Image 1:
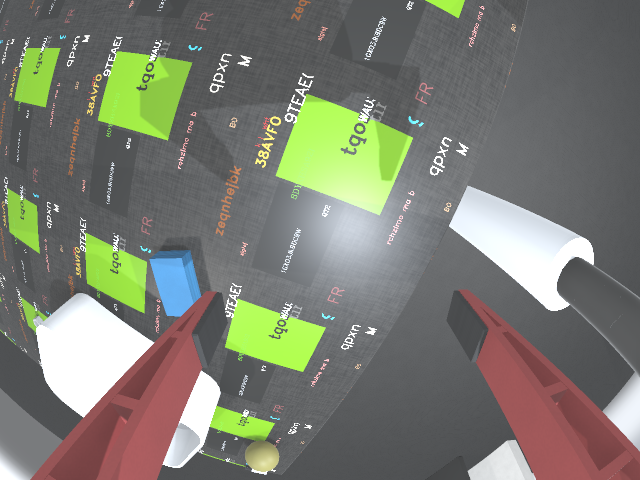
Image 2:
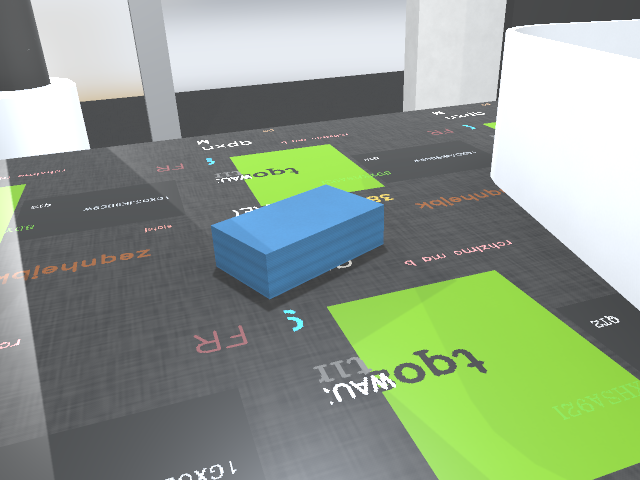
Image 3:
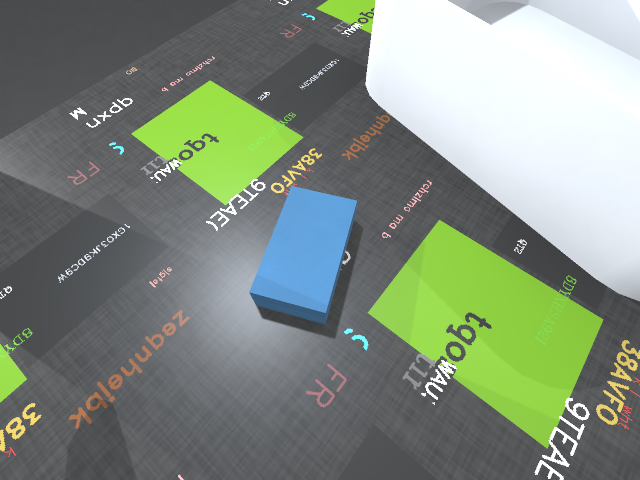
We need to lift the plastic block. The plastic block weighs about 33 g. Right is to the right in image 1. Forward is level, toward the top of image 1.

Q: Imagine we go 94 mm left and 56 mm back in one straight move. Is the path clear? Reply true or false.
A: true
